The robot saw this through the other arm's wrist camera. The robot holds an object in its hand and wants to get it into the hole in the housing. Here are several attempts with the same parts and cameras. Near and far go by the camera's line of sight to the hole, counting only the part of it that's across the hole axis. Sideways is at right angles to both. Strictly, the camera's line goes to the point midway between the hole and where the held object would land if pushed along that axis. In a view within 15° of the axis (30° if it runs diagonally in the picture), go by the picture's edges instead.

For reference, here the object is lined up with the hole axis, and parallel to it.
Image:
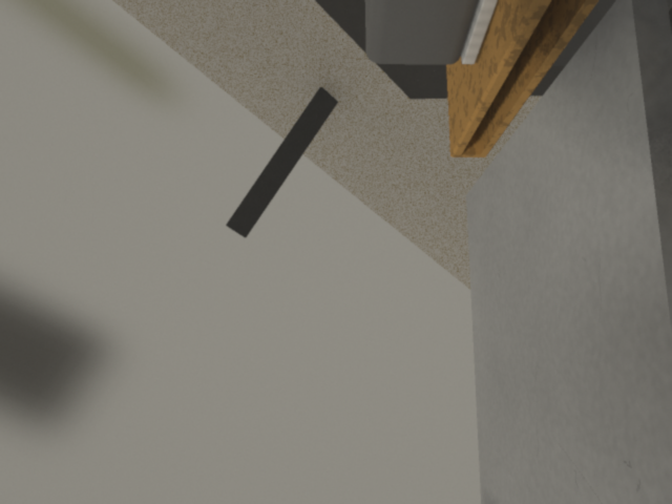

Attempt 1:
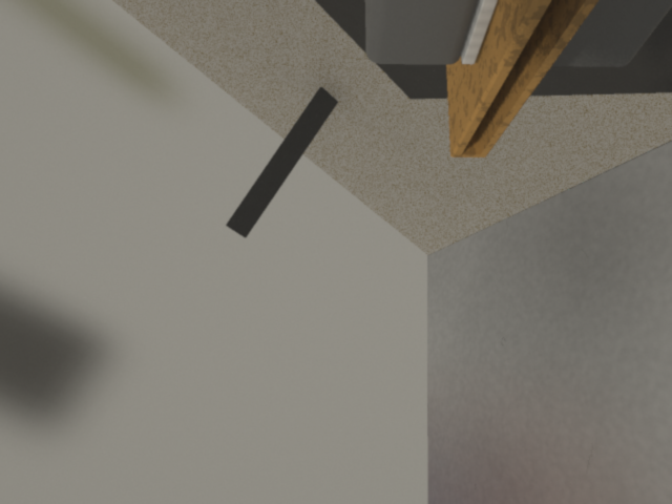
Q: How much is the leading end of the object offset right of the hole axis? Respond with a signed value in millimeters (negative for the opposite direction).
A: +3.4
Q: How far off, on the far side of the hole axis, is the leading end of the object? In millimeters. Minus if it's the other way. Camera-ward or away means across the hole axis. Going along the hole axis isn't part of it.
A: +1.8
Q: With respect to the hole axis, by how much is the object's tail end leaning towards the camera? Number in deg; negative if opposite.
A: +9
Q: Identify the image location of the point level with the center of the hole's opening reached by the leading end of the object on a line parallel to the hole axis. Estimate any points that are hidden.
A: (549, 78)

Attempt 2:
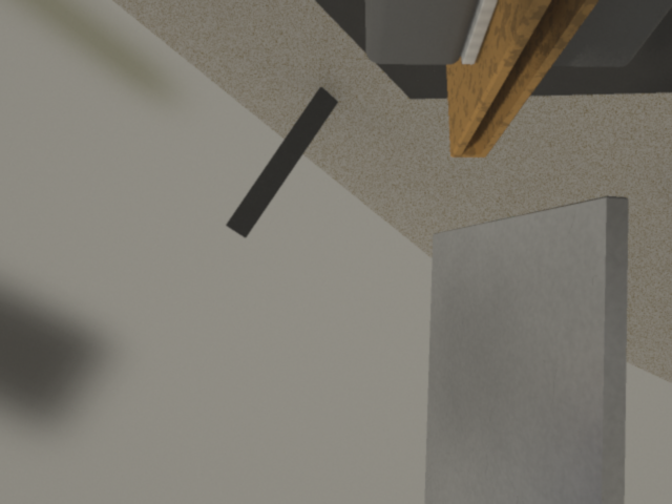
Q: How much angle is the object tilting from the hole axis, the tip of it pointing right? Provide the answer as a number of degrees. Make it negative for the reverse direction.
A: +5
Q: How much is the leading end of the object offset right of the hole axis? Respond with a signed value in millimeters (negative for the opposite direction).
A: -4.1
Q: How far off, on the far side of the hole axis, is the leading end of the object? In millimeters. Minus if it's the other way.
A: +16.4
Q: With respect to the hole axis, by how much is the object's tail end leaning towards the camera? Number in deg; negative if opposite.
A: -7
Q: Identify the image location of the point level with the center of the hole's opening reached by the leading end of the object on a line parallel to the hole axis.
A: (493, 132)

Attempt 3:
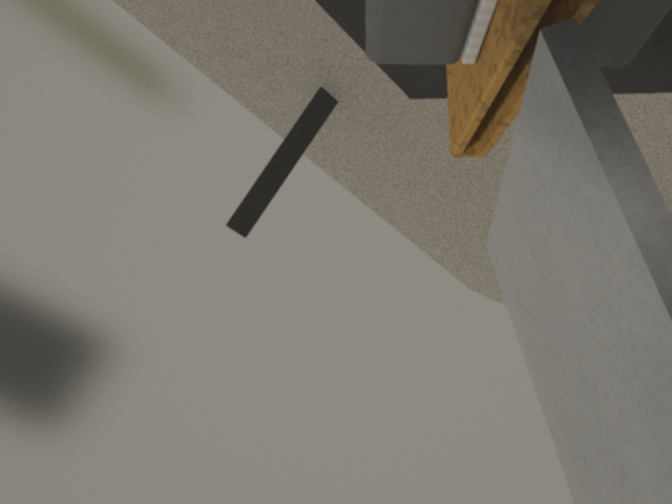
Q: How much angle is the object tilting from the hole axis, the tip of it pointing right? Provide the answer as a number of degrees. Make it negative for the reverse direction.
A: -15
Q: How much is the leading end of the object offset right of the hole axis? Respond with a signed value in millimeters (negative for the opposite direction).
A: -1.8
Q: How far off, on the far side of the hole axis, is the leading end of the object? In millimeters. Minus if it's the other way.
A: -1.6
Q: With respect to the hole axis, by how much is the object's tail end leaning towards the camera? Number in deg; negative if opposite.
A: +4
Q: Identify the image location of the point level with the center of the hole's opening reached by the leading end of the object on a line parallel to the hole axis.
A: (504, 72)

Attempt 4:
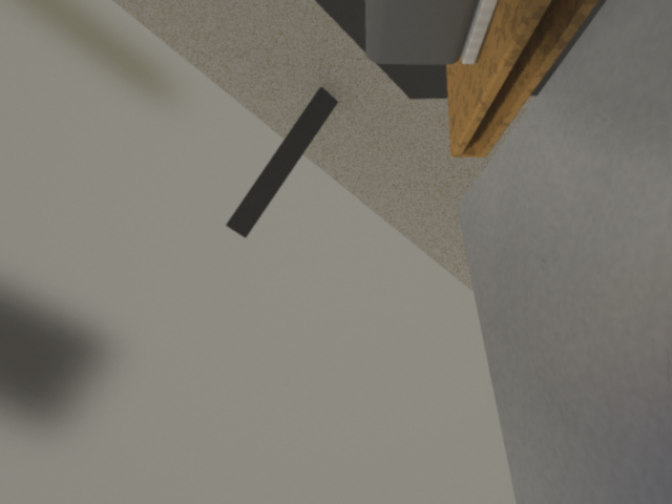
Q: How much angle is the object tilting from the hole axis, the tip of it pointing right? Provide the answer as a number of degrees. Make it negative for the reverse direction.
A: -10
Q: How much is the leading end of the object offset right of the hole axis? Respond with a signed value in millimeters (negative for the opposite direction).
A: +4.4
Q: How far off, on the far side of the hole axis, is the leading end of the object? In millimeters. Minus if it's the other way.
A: -12.1
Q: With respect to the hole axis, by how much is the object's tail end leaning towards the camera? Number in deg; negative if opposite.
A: +11
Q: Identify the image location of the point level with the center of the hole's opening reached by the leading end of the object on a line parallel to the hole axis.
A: (558, 9)
